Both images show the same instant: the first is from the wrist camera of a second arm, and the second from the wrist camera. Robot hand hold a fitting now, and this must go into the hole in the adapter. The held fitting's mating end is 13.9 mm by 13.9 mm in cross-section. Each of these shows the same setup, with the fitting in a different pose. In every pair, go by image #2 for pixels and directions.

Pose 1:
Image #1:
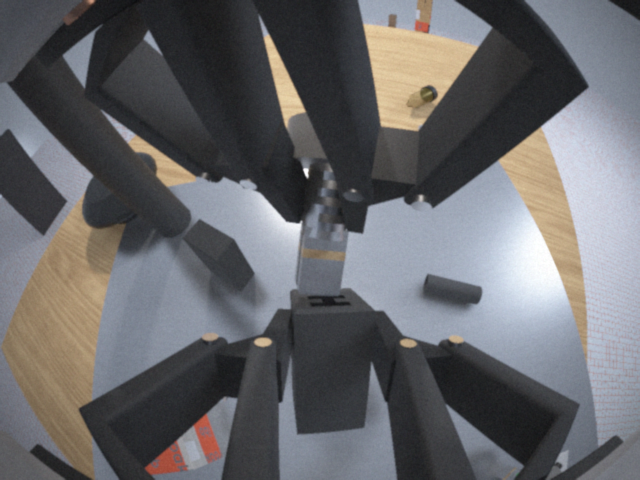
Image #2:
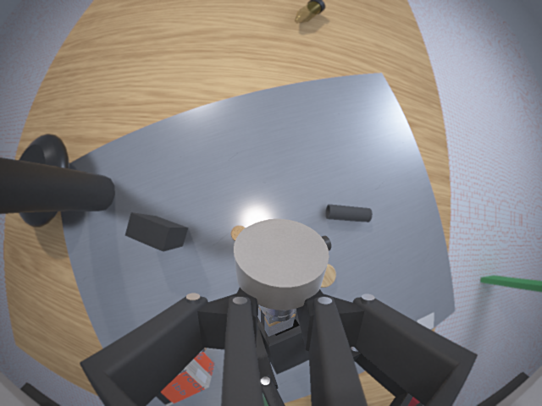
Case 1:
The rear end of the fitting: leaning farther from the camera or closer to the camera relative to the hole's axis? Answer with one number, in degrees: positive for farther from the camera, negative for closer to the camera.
-3
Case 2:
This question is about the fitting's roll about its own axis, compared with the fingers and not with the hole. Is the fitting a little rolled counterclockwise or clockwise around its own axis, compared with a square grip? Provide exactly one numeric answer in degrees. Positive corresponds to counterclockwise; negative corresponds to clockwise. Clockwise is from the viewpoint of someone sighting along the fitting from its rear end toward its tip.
+25
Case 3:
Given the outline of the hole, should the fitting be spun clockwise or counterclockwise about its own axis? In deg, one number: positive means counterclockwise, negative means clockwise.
-2
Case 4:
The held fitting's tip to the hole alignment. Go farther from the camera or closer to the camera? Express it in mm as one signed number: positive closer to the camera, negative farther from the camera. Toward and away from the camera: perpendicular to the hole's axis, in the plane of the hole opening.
-2.7

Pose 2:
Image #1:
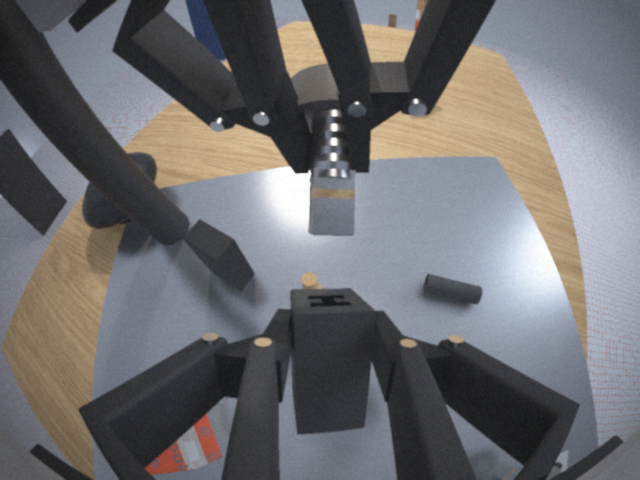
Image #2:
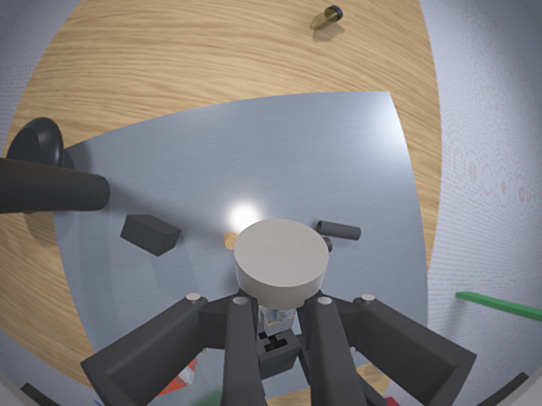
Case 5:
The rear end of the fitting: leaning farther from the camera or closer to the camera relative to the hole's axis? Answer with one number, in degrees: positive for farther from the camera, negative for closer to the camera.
0
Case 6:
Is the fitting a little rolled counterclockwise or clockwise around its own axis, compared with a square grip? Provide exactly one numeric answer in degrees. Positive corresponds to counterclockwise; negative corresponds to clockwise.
+23
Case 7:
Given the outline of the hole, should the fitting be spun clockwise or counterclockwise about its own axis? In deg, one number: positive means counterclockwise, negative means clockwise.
0
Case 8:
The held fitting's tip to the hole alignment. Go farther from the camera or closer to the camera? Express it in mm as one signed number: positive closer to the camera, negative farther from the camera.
-0.1
